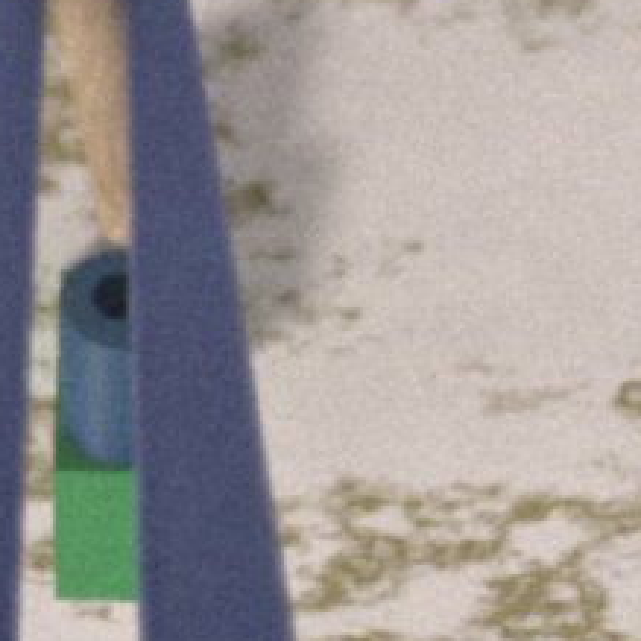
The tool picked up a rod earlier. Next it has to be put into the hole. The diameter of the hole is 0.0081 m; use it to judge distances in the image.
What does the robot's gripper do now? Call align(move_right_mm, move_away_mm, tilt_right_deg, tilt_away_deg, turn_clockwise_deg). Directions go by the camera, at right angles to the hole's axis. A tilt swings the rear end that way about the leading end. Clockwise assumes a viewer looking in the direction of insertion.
align(-0.9, -0.3, 7, 6, 0)
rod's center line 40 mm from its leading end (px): (93, 20)
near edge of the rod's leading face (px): (129, 242)
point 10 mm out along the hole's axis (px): (122, 251)
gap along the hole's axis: 15.6 mm
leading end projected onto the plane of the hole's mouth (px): (127, 294)
